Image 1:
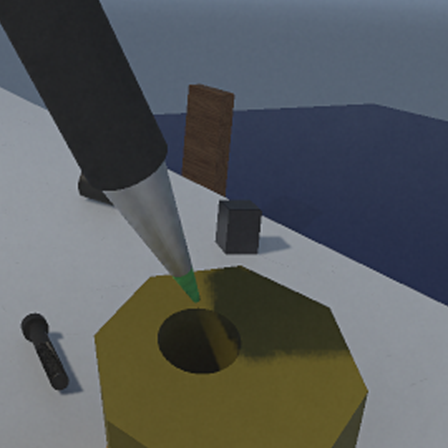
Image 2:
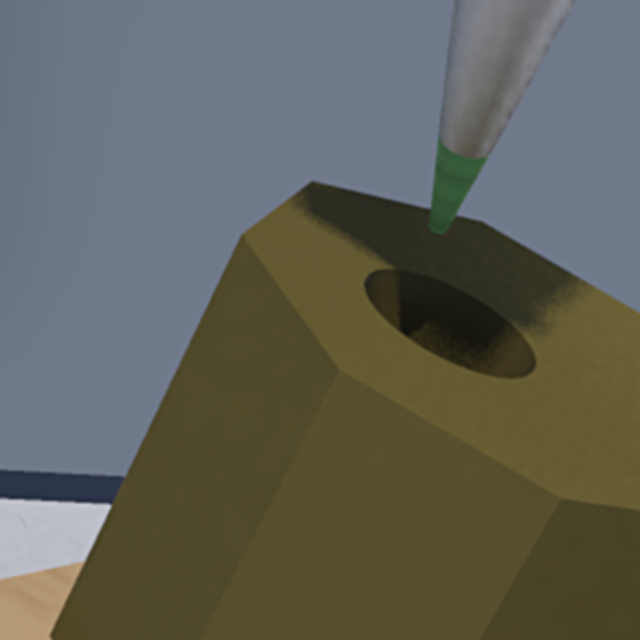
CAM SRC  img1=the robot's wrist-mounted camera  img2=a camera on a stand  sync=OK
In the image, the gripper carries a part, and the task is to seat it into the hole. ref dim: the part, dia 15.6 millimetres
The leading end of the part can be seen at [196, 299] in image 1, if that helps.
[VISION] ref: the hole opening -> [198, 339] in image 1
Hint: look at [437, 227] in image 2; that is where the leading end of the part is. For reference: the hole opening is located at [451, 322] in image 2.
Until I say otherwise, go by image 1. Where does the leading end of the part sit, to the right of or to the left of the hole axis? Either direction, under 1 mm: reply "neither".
neither
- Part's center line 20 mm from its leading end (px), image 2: [501, 31]
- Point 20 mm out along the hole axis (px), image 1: [199, 271]
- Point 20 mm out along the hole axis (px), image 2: [559, 119]
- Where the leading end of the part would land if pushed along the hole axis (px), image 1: [196, 320]
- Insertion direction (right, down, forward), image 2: [-0.45, 0.79, 0.42]
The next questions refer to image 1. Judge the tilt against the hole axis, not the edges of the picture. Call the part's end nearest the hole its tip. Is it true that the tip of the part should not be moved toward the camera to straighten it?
Yes
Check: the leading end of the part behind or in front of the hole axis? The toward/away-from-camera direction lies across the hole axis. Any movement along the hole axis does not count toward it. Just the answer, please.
Behind
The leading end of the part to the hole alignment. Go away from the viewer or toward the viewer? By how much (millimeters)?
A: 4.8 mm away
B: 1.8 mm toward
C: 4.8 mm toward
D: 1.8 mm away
C
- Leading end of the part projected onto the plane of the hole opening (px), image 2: [404, 292]
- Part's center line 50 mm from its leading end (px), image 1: [97, 105]
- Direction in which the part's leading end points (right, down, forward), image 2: [-0.27, 0.68, 0.68]
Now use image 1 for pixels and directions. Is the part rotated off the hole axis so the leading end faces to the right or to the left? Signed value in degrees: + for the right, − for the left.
19.3
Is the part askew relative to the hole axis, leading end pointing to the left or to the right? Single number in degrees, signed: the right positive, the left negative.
19.3
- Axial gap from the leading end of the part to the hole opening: 6.5 mm
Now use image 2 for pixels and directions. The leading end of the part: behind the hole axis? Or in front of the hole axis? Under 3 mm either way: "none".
none
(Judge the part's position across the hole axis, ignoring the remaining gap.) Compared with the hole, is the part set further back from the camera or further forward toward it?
Further back
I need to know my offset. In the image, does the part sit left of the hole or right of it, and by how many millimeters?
Left of it, 4.7 mm
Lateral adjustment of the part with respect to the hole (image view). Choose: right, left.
Right
